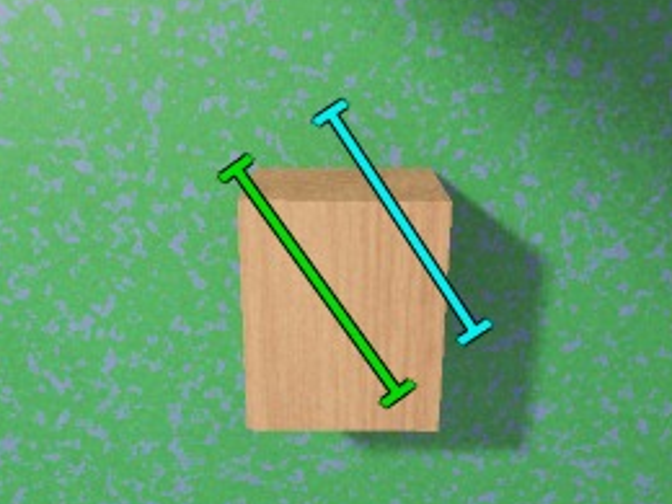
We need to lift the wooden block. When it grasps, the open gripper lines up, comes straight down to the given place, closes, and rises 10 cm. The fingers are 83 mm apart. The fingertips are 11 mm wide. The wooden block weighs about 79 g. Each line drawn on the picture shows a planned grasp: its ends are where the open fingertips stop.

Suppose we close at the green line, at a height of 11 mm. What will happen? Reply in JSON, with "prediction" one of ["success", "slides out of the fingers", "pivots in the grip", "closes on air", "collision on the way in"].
{"prediction": "success"}
